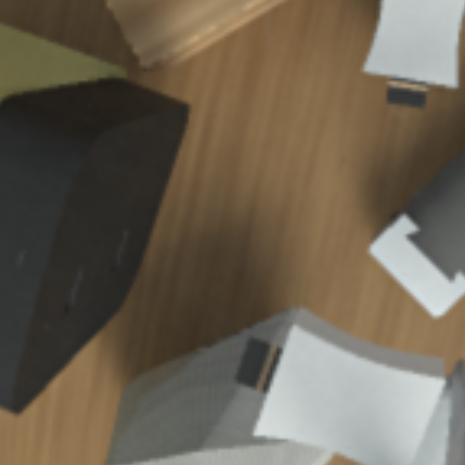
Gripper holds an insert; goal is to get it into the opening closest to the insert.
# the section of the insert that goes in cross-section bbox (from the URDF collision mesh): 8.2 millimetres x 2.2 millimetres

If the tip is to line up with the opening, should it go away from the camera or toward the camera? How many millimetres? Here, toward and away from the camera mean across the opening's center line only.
Hard to tell from this view: somewhere between 5.0 mm toward and 6.0 mm away. A closer look or another angle would help.

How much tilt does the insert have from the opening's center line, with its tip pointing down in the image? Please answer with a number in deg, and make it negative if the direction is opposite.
0

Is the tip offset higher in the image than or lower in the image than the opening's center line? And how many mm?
0.5 mm lower

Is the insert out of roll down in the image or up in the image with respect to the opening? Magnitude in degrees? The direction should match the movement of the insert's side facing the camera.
Hard to tell from this view: probably between 14° up and 16° down. A closer look or another angle would help.
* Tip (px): [242, 356]
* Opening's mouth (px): [74, 288]
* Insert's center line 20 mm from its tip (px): [359, 399]
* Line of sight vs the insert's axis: 88°
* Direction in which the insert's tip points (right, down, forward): [-0.93, -0.35, -0.13]
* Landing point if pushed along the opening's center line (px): [73, 291]
